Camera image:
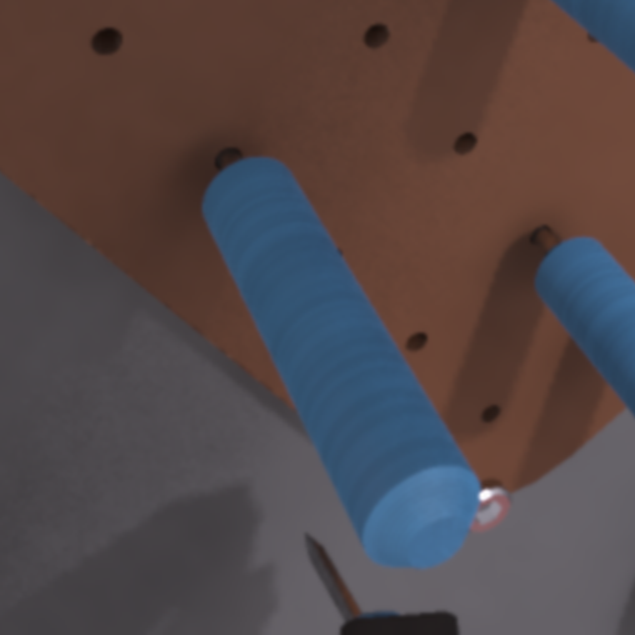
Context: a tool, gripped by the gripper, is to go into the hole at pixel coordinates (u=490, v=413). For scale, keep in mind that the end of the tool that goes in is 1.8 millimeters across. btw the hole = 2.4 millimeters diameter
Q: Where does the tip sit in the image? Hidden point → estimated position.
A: (305, 533)

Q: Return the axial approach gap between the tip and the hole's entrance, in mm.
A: 1.4

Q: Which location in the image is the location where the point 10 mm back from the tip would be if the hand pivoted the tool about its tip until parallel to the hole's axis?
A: (341, 615)

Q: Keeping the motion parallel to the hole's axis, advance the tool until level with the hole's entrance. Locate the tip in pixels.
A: (301, 523)

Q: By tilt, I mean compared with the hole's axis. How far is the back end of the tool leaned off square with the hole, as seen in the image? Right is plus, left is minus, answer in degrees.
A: 5°

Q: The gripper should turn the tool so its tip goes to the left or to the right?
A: So the tip goes to the right.
